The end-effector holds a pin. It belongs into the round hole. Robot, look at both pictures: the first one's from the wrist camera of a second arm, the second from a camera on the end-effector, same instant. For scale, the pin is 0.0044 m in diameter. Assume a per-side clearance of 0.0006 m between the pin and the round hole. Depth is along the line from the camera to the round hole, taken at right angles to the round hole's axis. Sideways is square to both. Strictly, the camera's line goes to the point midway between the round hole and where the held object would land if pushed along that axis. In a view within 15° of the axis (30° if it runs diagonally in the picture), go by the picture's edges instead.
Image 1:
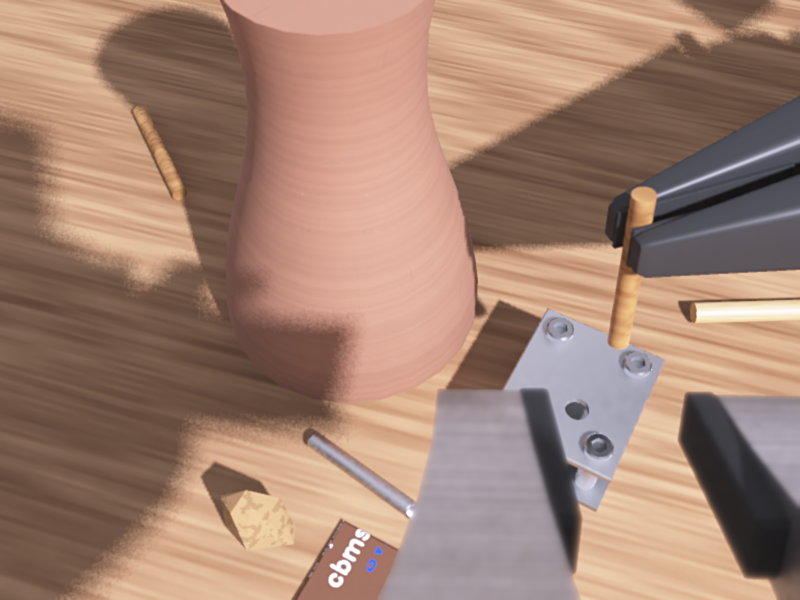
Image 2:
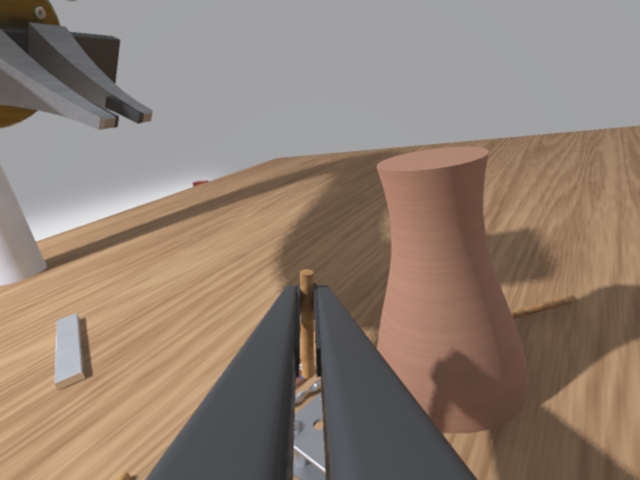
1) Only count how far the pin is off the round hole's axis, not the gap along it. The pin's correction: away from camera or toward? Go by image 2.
Away from the camera.
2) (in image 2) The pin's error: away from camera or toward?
Toward the camera.
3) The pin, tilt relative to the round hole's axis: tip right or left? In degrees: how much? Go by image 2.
Left, 10 deg
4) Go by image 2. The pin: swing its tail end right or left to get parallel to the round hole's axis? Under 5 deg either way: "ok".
Left
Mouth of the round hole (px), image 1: (577, 409)
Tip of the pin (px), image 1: (618, 341)
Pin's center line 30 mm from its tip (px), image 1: (637, 234)
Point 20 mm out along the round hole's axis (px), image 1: (592, 365)
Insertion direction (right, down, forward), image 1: [0.00, 0.56, 0.83]
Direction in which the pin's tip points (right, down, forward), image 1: [0.06, 0.69, 0.72]
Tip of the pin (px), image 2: (308, 374)
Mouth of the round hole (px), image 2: (320, 423)
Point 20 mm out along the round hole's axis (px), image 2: (310, 381)
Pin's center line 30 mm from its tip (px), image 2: (307, 298)
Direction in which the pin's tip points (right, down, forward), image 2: [0.00, 0.94, 0.33]
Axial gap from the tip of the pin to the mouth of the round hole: 27.0 mm
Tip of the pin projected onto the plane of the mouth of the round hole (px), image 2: (321, 433)
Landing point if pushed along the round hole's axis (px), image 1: (595, 402)
